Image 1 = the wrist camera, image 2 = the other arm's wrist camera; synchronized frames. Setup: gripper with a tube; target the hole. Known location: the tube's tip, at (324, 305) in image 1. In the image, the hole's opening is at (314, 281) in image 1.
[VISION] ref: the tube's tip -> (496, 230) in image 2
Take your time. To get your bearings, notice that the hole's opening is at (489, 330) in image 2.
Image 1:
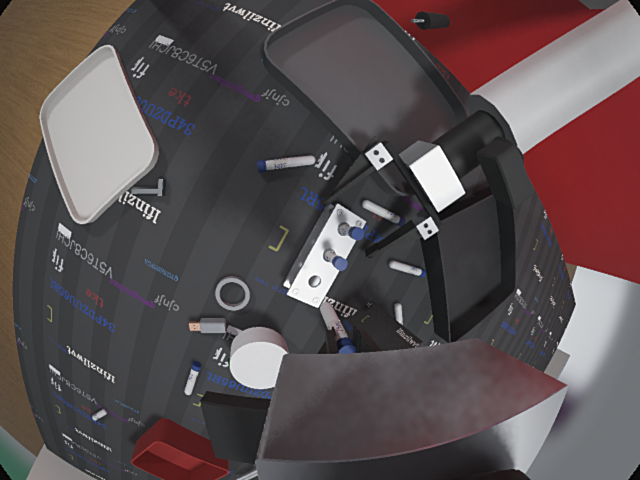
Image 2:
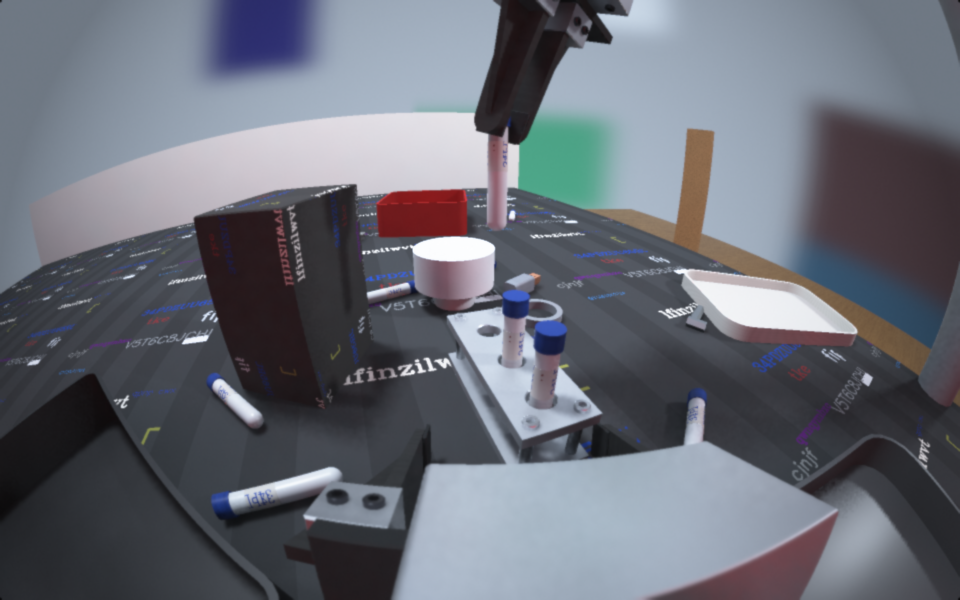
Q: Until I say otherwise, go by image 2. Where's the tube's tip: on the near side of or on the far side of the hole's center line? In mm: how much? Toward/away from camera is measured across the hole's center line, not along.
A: far side, 5 mm

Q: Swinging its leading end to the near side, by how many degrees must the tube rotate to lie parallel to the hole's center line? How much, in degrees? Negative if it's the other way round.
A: -6
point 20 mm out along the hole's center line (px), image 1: (320, 289)
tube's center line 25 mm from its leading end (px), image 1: (333, 324)
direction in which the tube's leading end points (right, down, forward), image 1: [-0.20, -0.23, 0.95]
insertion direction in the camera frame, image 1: [-0.27, -0.16, 0.95]
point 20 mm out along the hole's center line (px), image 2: (490, 292)
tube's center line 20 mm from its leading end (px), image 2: (497, 185)
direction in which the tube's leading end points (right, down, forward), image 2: [-0.01, 0.94, 0.34]
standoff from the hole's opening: 48 mm
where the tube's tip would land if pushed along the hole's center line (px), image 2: (493, 325)
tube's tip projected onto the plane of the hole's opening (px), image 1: (309, 283)
